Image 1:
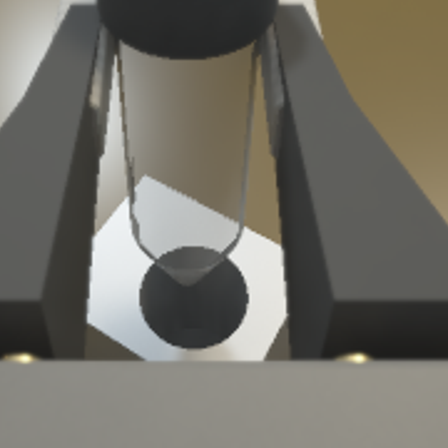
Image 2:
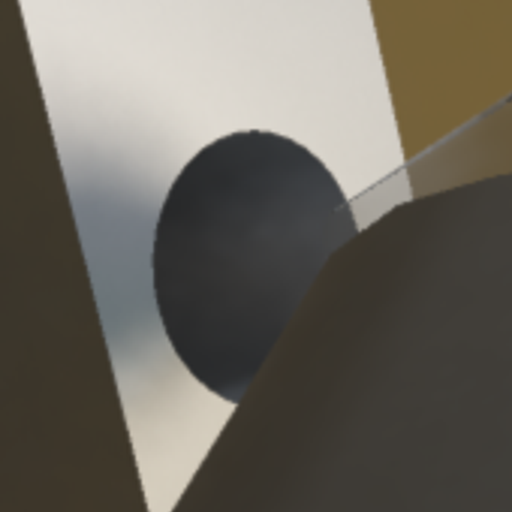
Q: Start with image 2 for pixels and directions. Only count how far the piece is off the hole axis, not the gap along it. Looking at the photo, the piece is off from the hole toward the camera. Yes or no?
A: Yes
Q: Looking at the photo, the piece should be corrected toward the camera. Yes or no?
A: No
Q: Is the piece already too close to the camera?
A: Yes
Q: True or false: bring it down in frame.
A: True
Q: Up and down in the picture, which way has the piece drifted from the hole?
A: Up
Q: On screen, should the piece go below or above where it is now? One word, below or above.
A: below
